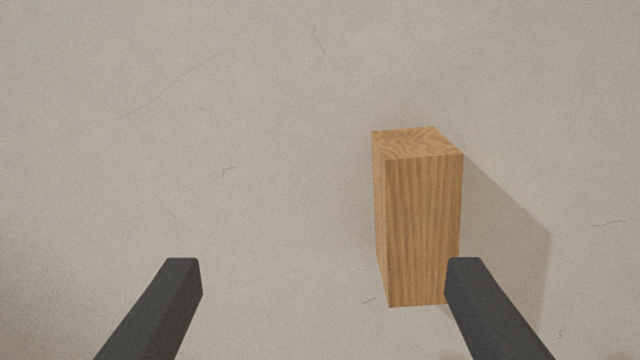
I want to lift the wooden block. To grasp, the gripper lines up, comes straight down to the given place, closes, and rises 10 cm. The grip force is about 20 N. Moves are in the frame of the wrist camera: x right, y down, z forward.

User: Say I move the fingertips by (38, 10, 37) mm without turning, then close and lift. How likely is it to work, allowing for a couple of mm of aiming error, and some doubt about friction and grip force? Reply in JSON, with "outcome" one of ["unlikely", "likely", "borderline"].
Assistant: {"outcome": "borderline"}
